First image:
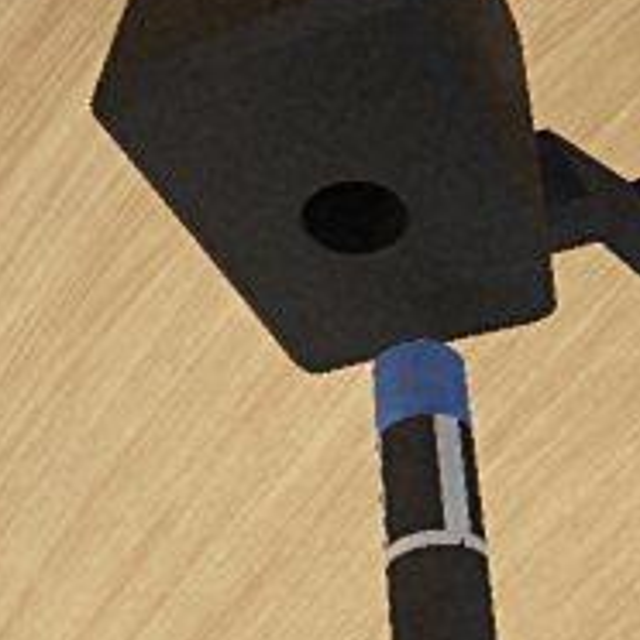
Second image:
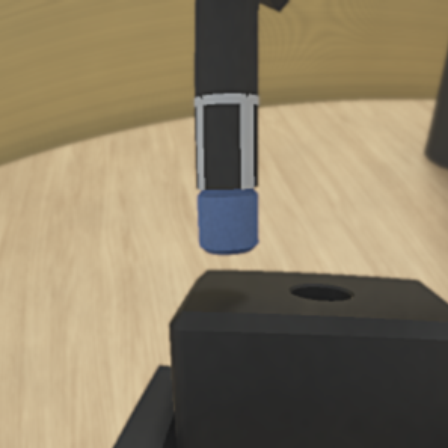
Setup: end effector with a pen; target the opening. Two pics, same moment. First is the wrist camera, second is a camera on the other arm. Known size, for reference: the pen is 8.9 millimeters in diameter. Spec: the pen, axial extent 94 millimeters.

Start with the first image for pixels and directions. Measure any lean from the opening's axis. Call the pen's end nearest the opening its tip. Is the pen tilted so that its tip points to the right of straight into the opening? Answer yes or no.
no

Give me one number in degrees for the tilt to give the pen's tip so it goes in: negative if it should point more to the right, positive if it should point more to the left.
-4°

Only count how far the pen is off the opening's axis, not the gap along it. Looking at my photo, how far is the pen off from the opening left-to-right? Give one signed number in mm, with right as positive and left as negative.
+5.9 mm

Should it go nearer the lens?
Yes
